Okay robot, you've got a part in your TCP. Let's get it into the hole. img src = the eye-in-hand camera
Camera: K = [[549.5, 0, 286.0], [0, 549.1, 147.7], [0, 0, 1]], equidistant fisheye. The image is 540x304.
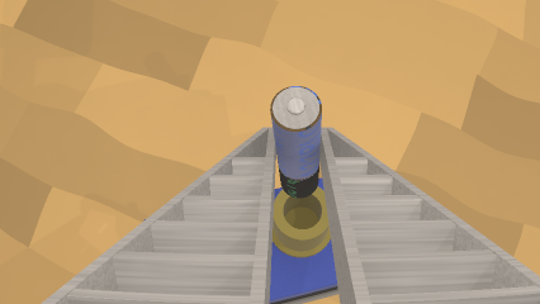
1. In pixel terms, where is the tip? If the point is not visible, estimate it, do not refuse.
(299, 180)
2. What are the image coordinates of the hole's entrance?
(302, 210)
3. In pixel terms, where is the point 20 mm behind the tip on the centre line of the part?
(298, 152)
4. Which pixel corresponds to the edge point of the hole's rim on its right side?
(322, 212)
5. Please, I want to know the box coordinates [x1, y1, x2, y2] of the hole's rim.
[283, 192, 321, 229]
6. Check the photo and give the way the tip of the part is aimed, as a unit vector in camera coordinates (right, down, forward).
[0.04, 0.39, 0.92]
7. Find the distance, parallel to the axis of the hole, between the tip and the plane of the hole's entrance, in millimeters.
33.9 mm
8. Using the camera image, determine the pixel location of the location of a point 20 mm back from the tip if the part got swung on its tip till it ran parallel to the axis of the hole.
(301, 154)
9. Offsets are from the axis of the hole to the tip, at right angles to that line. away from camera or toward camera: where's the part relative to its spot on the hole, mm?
toward camera, 1.0 mm
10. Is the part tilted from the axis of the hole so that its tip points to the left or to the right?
Right
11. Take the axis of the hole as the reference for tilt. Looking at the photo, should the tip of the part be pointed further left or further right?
It should be pointed further left.
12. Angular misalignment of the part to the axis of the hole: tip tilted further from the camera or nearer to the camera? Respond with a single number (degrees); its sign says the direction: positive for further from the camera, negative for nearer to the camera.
-0.8
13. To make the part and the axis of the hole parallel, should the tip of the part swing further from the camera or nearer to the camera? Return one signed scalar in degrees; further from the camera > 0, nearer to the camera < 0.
0.8
